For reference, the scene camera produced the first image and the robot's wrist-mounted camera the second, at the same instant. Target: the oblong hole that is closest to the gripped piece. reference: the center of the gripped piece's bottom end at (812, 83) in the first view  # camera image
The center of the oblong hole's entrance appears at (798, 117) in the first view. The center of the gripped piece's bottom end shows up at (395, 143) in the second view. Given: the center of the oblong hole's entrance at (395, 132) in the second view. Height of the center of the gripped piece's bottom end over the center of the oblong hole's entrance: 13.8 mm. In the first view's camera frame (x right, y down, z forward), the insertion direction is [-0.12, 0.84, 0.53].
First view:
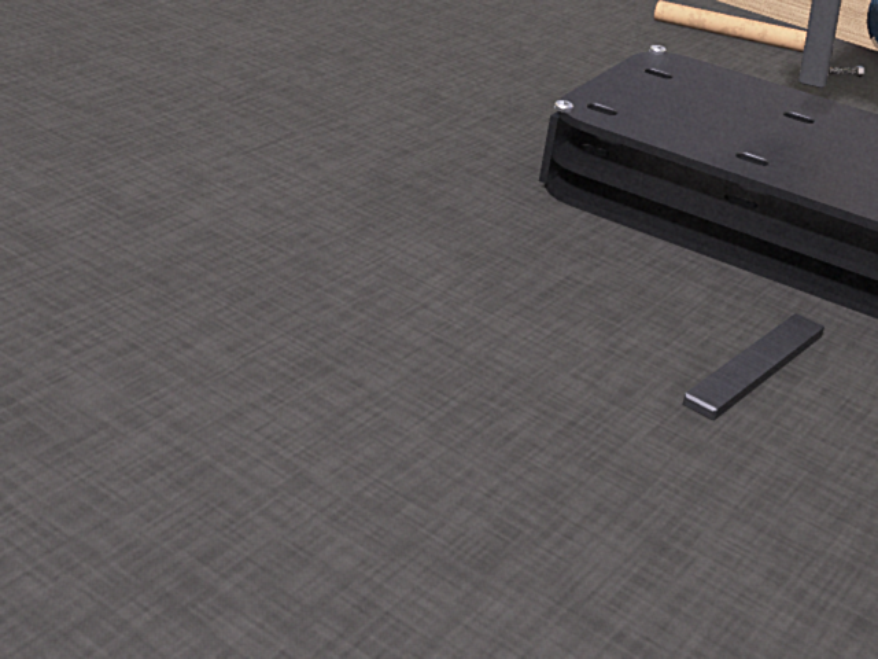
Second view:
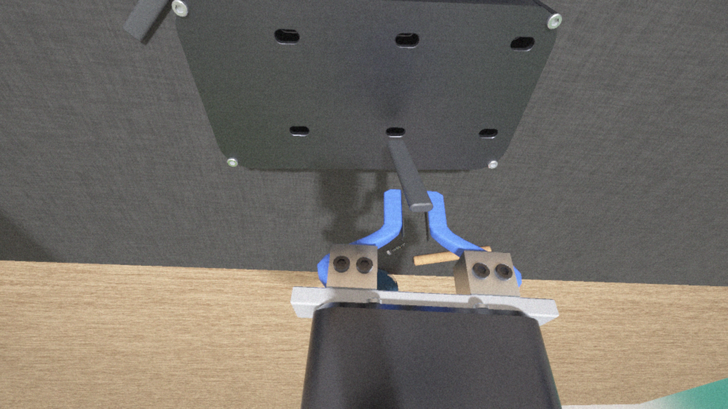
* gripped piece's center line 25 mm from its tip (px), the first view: (823, 16)
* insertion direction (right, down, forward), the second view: [-0.04, -0.72, 0.69]
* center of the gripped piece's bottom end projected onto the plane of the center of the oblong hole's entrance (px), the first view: (801, 120)

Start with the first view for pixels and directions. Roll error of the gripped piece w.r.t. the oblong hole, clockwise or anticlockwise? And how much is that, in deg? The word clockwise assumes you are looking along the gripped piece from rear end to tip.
0°

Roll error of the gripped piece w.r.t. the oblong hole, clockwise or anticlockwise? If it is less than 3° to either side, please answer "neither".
neither
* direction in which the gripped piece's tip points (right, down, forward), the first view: [0.02, 0.80, 0.60]
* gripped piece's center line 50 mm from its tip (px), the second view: (417, 198)

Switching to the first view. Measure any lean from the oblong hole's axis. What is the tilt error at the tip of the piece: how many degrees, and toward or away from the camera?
8° away from the camera

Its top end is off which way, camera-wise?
Toward the camera.

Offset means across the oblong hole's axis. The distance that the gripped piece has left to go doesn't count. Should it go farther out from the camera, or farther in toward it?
Farther out from the camera, 2 mm.

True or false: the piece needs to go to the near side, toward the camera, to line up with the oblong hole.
False

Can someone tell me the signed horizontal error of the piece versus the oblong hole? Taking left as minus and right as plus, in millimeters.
+1 mm
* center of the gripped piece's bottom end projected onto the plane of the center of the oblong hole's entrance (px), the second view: (393, 129)
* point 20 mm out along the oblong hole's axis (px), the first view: (814, 64)

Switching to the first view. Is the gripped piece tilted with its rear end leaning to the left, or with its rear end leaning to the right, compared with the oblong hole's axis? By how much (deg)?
left, 6°

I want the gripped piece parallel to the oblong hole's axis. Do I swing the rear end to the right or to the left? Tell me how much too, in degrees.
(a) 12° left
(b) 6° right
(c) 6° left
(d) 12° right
b
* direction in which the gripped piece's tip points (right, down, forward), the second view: [-0.11, -0.61, 0.78]
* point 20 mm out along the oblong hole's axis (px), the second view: (399, 153)

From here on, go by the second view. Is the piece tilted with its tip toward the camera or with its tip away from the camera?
It's tilted 7° with its tip away from the camera.

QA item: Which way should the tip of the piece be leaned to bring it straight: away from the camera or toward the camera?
The tip should be leaned 7° toward the camera.

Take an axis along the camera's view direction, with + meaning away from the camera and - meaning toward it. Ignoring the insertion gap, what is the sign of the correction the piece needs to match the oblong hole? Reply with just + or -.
+

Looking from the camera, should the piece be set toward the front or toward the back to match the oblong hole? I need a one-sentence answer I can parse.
It should be set toward the back.
